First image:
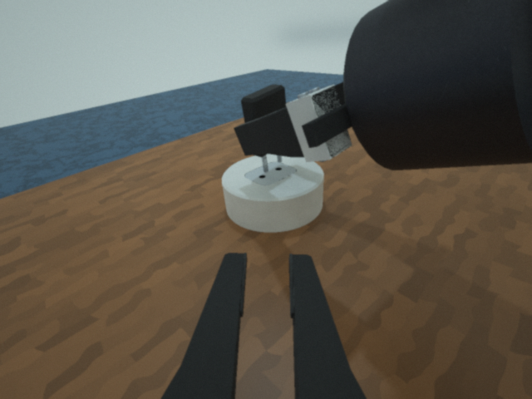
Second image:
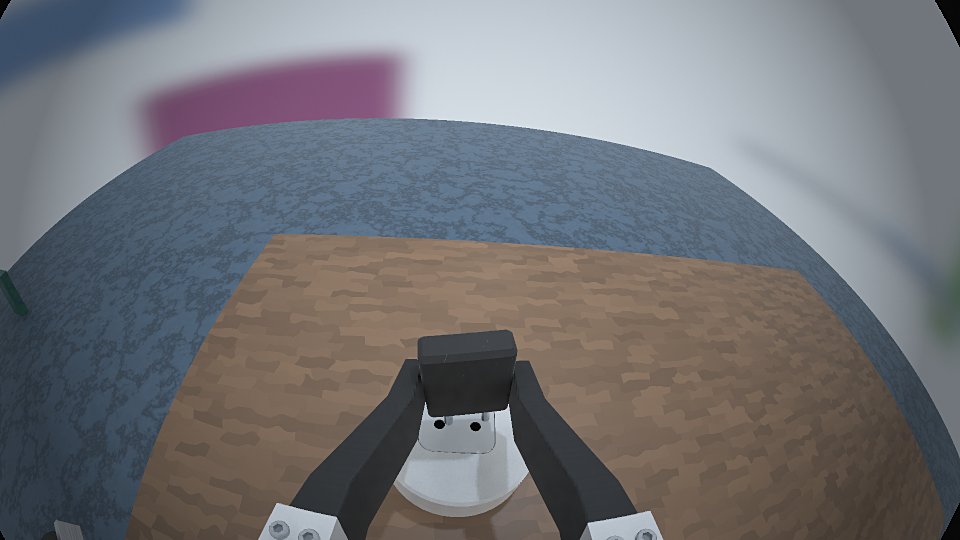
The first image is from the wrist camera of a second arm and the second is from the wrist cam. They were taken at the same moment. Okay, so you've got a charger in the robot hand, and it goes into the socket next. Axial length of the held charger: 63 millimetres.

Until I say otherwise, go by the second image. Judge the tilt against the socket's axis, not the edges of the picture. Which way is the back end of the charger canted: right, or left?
It's canted left.
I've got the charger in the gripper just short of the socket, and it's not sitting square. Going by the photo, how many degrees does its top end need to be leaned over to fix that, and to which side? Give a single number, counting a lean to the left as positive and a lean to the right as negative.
-5°
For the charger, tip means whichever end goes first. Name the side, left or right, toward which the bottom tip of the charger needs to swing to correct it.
left
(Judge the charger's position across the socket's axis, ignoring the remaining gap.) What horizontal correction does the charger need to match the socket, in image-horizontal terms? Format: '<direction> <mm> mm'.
left 5 mm
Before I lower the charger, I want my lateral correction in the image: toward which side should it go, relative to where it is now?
The left.
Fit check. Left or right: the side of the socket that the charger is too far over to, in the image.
Right
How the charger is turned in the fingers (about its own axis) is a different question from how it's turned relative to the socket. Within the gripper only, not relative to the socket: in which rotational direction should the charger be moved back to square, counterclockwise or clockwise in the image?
Clockwise
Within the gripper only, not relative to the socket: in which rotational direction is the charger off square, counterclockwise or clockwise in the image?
Counterclockwise
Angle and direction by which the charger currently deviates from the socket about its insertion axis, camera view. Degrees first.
8° counterclockwise
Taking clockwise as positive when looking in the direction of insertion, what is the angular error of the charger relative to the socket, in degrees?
-8°
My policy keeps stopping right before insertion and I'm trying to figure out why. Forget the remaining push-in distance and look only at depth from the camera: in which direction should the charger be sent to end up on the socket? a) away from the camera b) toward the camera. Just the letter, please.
b
